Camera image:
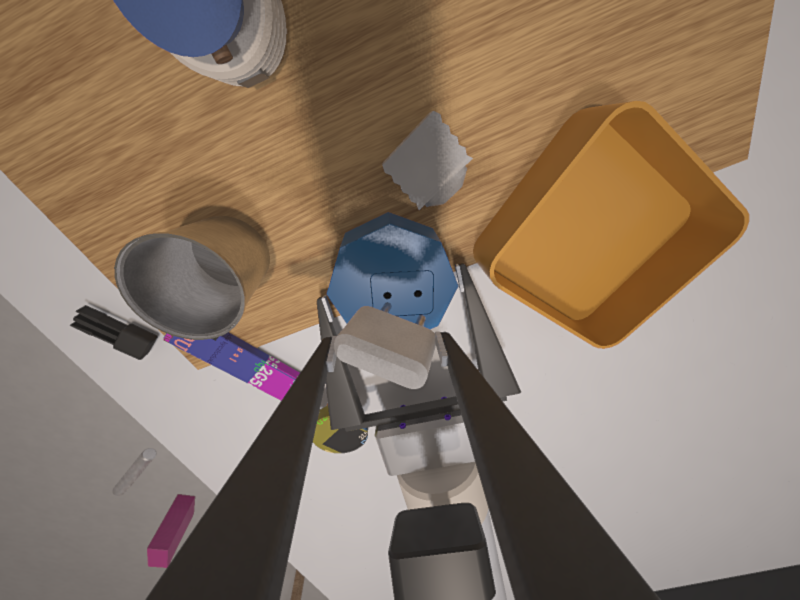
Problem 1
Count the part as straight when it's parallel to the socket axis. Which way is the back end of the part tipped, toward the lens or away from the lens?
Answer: Toward the lens
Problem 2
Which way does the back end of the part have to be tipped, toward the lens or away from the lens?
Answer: Away from the lens
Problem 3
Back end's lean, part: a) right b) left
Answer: b
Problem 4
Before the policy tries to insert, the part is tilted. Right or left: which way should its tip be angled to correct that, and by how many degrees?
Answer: Left, 18 degrees
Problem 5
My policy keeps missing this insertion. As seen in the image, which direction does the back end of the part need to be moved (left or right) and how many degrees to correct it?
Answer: Right, 18 degrees
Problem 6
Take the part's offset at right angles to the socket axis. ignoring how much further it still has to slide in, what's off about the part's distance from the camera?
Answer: it's too close
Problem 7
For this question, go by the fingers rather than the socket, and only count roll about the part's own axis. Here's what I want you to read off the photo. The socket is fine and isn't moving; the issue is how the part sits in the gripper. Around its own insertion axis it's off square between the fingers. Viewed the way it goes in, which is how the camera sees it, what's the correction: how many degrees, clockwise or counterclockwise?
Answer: 16 degrees counterclockwise
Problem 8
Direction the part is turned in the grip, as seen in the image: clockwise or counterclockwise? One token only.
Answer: clockwise
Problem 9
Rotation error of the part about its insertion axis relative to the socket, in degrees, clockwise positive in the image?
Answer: +17
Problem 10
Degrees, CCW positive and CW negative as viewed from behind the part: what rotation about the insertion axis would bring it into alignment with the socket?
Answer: 17°
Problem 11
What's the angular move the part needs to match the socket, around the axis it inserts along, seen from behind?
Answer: 17 degrees counterclockwise
